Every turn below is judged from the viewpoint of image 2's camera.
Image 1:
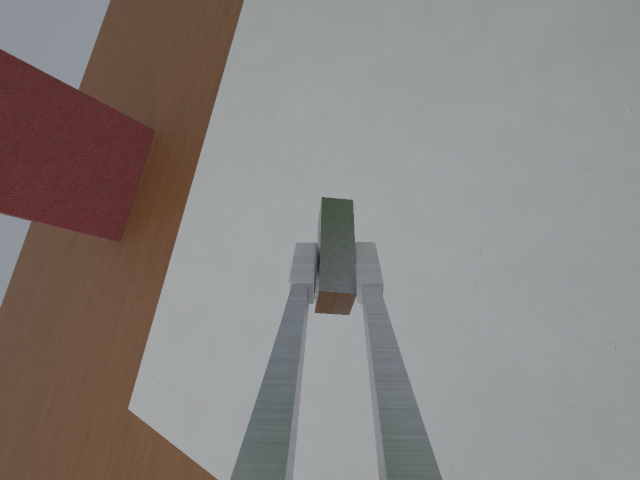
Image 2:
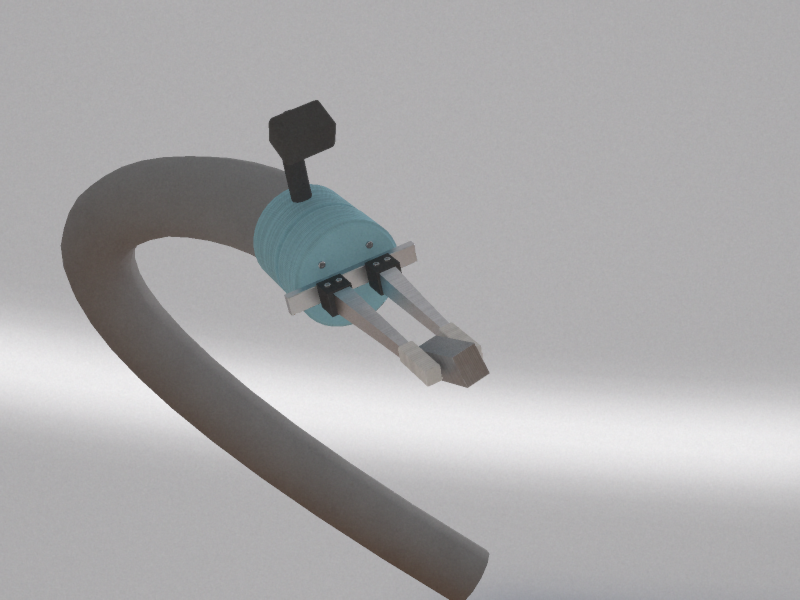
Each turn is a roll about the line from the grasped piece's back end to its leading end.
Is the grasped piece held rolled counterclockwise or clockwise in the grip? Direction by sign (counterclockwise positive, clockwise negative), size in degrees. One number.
7.8
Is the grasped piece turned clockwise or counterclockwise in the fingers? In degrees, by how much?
7.8° counterclockwise
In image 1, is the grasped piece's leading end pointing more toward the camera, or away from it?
Away
